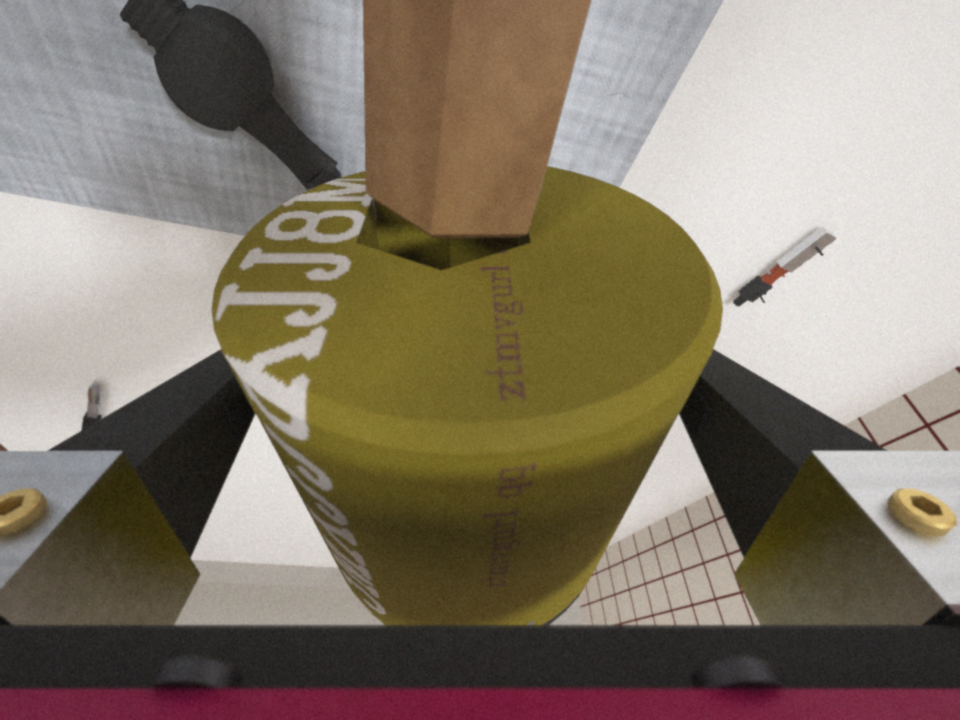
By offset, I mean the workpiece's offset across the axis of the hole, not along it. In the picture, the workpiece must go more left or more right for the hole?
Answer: More left

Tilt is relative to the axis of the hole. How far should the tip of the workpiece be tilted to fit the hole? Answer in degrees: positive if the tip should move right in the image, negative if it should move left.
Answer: +8°

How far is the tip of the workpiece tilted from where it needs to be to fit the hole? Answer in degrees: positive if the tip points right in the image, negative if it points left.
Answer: -8°

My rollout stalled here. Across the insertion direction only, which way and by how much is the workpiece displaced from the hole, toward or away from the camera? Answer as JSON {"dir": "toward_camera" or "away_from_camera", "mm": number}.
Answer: {"dir": "away_from_camera", "mm": 1.0}

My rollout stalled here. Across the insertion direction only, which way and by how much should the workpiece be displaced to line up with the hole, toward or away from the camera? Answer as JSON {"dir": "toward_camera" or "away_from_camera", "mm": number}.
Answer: {"dir": "toward_camera", "mm": 1.0}

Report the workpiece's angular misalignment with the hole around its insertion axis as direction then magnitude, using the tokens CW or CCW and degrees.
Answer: CW 14
